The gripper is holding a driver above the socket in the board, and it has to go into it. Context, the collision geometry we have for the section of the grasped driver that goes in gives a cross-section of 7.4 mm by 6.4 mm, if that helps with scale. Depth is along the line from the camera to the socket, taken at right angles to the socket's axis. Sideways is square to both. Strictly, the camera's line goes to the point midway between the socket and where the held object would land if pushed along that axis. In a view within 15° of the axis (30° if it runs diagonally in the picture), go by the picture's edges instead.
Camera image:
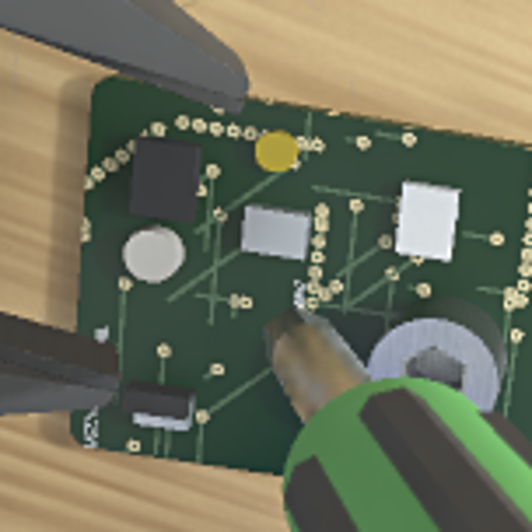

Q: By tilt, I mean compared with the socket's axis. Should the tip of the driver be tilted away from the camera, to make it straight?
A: No

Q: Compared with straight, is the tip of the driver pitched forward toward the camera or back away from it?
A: The tip is pitched back away from the camera.

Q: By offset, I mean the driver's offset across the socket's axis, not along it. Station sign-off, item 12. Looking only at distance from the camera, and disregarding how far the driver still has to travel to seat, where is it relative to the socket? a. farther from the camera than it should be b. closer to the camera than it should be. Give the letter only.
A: b

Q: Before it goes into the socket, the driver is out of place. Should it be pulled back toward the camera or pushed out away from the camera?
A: Pushed out

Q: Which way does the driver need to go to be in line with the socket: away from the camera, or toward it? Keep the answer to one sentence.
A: It needs to go away from the camera.

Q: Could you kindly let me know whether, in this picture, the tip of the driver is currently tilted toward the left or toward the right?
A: The tip is tilted toward the left.

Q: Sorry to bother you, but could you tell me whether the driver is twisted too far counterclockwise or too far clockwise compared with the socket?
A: Counterclockwise

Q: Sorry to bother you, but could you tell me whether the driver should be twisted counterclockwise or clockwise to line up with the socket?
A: Clockwise

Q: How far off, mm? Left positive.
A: 15.6 mm
